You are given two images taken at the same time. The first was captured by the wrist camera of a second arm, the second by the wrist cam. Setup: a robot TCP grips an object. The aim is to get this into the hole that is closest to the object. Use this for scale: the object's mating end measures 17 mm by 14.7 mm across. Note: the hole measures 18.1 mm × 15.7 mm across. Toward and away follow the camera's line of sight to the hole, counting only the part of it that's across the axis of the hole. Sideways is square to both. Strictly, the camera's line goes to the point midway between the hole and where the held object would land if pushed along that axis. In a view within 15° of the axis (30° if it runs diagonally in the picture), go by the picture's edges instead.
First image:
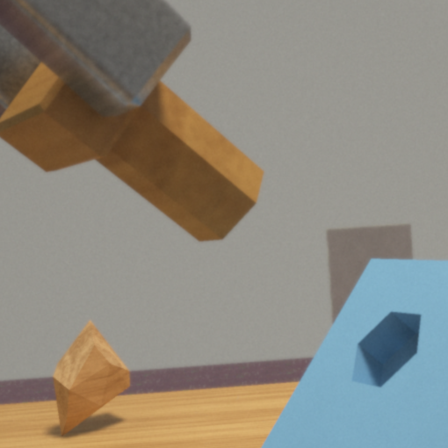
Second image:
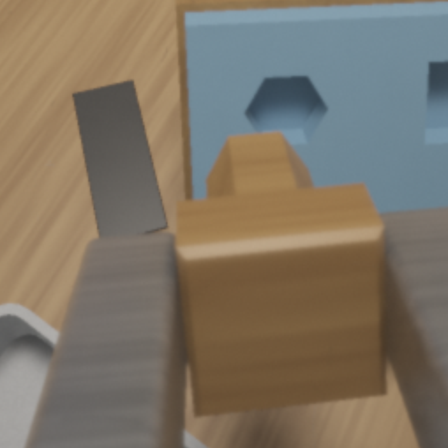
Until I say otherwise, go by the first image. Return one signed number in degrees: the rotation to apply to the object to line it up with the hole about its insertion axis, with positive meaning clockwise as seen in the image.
2.7

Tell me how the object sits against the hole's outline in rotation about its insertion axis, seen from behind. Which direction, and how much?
Counterclockwise, 2.7 degrees

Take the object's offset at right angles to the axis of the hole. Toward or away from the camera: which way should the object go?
Toward the camera

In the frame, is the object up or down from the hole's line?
It's up from the line in the frame.

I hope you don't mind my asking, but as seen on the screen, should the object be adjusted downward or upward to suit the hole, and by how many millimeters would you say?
Downward, 2 mm

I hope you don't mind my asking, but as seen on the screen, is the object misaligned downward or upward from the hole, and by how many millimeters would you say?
Upward, 2 mm
